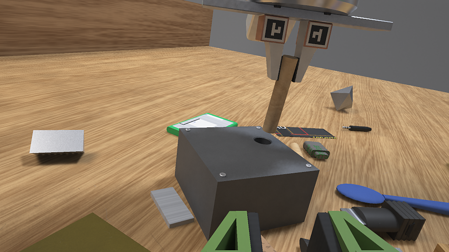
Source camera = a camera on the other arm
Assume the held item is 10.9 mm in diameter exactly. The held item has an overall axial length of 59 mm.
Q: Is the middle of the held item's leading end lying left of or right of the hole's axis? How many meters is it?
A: 0.0031 m right

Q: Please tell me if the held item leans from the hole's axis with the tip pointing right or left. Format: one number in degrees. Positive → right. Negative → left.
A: -4

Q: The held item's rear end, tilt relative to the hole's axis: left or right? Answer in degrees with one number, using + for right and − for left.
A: 4

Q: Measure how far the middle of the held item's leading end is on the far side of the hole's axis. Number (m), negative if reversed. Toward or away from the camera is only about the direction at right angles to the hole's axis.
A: 0.0010

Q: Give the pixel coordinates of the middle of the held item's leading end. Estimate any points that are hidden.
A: (268, 130)

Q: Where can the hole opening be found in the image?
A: (262, 140)

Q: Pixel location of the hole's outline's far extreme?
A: (263, 137)

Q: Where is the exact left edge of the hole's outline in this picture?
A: (254, 138)

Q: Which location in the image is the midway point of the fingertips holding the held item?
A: (283, 80)

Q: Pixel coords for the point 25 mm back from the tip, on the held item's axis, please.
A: (277, 101)

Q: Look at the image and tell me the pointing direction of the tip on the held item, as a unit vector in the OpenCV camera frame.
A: [-0.19, 0.88, 0.43]

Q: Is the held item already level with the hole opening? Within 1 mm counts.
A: No

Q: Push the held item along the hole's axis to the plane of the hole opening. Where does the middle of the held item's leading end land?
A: (266, 140)

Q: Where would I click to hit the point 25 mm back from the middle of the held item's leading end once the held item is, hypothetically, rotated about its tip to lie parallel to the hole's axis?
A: (275, 100)
